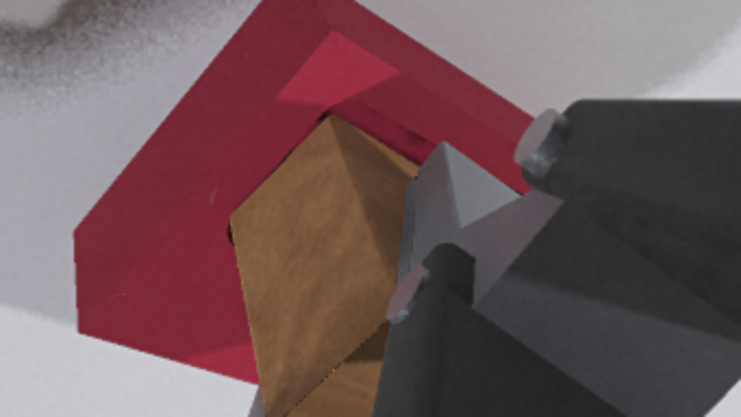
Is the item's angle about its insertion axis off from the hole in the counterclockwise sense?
No.

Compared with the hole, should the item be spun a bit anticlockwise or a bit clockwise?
anticlockwise

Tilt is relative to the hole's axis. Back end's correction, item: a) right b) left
a

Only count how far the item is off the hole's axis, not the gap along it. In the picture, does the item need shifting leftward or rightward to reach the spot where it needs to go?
It needs shifting rightward.

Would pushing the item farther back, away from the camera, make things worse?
No

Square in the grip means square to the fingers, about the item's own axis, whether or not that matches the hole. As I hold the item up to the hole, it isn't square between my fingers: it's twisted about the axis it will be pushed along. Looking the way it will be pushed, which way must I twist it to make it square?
Counterclockwise

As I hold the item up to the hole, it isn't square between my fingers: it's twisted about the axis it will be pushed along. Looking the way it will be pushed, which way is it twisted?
Clockwise
